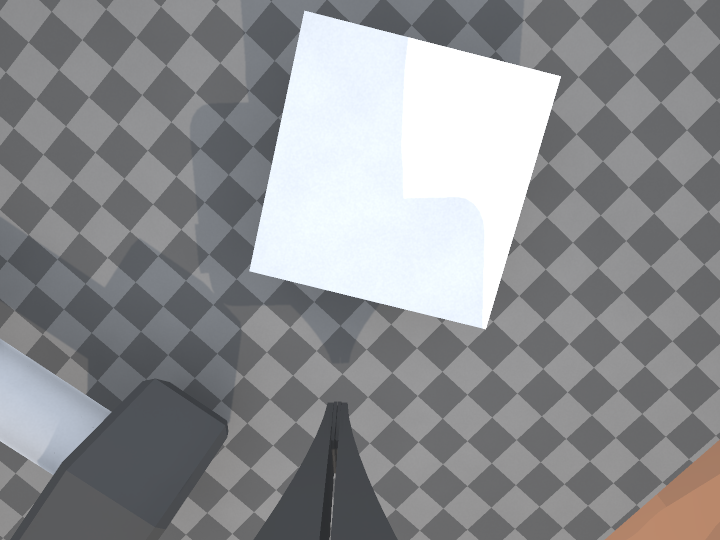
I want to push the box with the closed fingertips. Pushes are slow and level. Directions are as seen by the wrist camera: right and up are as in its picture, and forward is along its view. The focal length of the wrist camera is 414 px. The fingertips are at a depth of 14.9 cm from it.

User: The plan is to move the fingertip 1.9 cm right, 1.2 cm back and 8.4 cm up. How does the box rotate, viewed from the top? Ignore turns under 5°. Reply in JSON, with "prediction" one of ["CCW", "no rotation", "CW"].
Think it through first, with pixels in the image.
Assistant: The push goes from [338, 417] to [395, 177].
In the image, it goes mostly up.
The center of mass is at [395, 182].
The push's line passes through the center of mass.
Pushing up, through the center of mass, slides it with almost no turn.
Answer: {"prediction": "no rotation"}
